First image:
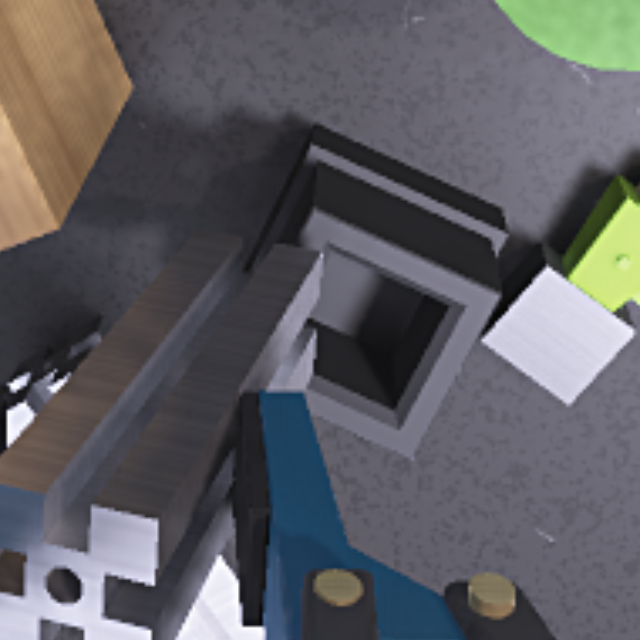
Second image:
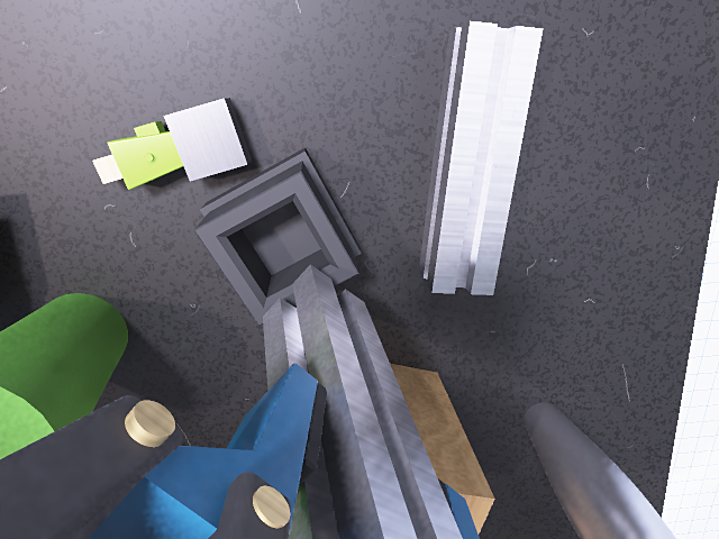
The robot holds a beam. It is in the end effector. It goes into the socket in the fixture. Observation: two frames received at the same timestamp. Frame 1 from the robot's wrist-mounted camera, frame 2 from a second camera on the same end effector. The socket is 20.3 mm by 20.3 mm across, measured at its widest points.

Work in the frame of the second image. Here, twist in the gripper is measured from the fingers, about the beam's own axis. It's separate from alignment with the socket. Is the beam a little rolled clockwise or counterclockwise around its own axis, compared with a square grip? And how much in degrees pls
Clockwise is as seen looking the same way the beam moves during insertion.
Clockwise, 1 degree
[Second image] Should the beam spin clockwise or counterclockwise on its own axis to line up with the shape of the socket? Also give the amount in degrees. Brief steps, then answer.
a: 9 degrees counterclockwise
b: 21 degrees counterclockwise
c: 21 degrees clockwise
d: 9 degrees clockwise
Across its tip, its midline runs from (291, 333) to (338, 283)
Matched to the socket, that would run from (282, 326) to (346, 292)
So it's rolled about 21° counterclockwise
Answer: c
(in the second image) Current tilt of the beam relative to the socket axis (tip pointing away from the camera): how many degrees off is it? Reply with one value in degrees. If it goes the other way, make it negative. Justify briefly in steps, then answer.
Tip at (314, 309)
50 mm back along its center line: (349, 452)
If it were straight, that would be at (316, 424)
The difference has a component of 30.5 px away from the camera
At about 4.49 px/mm, that's 30.5 / 4.49 = 6.8 mm
Its rear end leans asin(6.8 / 50) = 8° that way, so its tip points towards the camera
Answer: -8
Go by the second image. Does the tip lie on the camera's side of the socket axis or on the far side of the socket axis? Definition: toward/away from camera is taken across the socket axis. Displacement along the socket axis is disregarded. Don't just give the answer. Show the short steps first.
The second image: tip at (314, 309), socket at (278, 253)
The first image: tip at (255, 301), socket at (363, 337)
Let g be the gap along the axis, d the offset away from the second image's camera, and s the offset to the right in the second image
s ≈ 10.7 mm
In the second image it looks 13.3 mm out along the axis: 0.31 g + 0.94 d - 0.12 s = 13.3
In the first image it looks -4.8 mm out along the axis: 0.46 g - 0.76 d + 0.47 s = -4.8
Solving: g = 2.8 mm, d = 14.6 mm
Answer: Far side
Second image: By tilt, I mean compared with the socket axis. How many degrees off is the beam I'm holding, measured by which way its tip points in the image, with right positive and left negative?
-8°
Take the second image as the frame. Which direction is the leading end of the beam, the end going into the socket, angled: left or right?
left
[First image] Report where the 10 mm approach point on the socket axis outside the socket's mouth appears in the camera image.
(362, 368)
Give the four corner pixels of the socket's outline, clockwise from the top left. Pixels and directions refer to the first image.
(331, 255), (450, 310), (394, 416), (277, 363)
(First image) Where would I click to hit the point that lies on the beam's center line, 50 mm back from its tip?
(147, 460)
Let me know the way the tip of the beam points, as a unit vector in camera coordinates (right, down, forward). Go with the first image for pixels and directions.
[0.28, -0.17, 0.94]
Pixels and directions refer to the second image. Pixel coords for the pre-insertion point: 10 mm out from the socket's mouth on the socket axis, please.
(276, 265)
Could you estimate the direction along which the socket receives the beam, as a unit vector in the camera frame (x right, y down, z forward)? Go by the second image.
[-0.09, -0.34, 0.93]
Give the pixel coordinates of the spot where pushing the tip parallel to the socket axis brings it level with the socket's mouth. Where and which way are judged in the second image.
(314, 305)
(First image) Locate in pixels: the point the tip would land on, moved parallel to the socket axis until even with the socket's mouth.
(256, 293)
